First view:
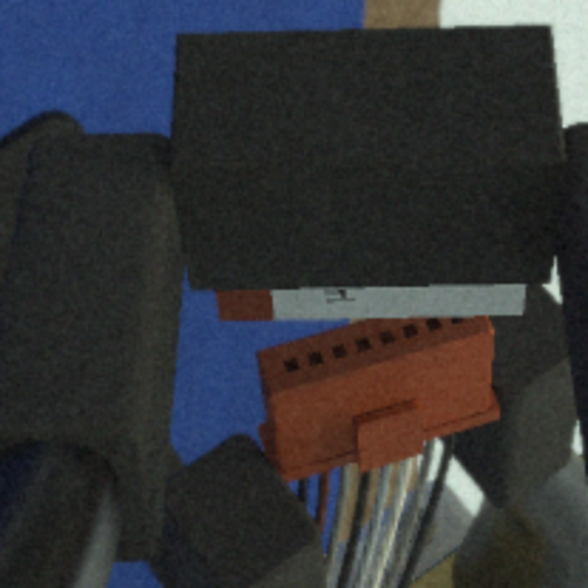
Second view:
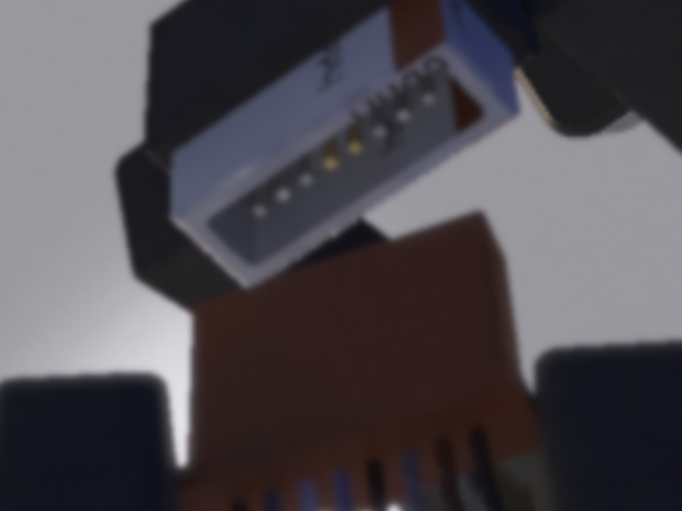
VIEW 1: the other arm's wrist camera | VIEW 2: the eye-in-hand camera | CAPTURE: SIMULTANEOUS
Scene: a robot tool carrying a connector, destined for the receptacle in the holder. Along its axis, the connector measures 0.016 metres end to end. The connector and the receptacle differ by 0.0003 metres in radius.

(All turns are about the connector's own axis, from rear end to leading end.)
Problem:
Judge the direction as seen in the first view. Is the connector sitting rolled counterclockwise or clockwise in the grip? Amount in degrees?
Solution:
19.5° clockwise
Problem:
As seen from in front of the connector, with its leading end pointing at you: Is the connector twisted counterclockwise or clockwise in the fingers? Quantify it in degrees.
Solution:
19.5° clockwise
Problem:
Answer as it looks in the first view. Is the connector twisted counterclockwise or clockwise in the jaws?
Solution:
clockwise
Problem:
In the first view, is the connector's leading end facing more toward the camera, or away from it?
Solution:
toward
